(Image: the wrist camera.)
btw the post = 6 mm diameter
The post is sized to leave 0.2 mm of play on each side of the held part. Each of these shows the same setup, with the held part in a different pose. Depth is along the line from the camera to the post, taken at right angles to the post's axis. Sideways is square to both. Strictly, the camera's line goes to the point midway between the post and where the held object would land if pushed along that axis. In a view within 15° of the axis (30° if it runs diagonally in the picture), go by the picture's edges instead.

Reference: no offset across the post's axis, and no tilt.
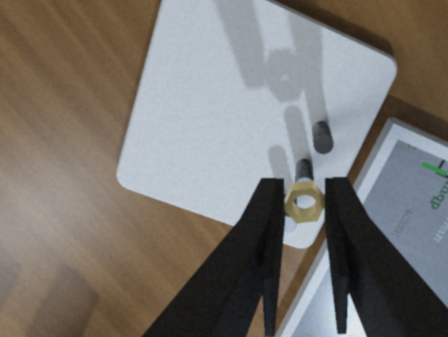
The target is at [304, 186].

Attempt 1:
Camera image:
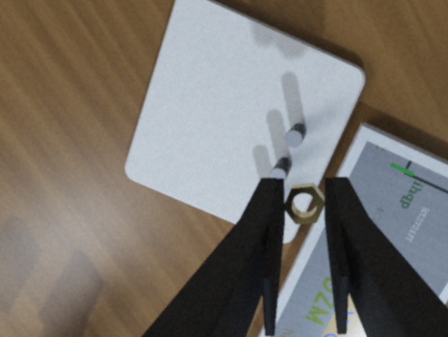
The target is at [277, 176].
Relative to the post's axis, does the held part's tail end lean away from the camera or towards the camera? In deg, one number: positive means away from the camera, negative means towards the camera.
-5.2
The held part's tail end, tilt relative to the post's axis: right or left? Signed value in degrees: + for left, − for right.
2.0
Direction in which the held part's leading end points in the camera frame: [0.05, -0.14, 0.99]

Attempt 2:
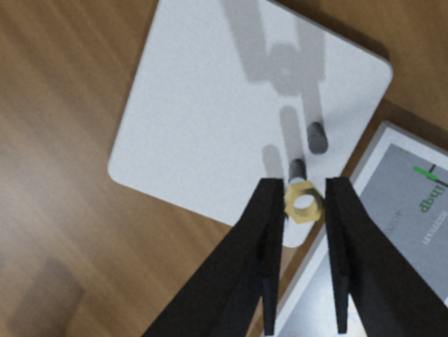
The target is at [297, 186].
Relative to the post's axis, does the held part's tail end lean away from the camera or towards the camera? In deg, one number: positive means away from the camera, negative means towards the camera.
-0.5
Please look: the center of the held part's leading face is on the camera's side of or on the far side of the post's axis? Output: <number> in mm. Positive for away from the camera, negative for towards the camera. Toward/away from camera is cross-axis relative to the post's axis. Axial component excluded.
-0.4
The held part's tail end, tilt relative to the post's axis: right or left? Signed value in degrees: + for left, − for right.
-9.3
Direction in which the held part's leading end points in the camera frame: [-0.22, -0.34, 0.92]

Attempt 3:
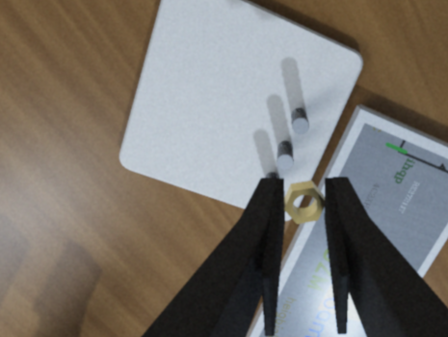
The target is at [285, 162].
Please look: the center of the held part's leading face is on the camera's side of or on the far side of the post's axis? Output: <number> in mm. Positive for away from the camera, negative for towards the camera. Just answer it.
0.2
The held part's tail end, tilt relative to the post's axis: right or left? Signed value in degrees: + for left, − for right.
-3.6
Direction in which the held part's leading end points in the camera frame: [-0.14, -0.34, 0.93]
